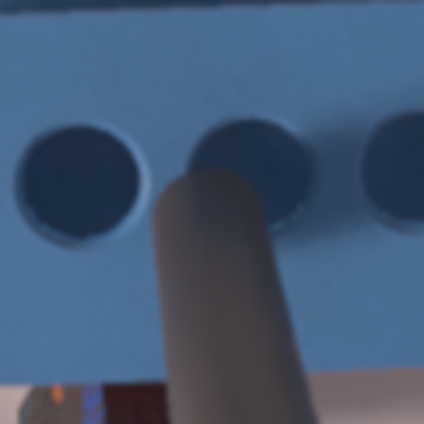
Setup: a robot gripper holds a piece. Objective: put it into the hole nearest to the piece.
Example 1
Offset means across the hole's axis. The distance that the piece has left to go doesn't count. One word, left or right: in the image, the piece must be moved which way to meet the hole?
right
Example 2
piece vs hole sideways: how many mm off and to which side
6 mm, left
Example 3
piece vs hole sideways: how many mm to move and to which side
6 mm, right
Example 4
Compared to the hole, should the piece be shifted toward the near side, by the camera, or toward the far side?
Toward the near side, 3 mm.
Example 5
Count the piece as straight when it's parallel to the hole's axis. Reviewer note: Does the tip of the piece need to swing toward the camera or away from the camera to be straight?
The tip needs to swing 4° away from the camera.
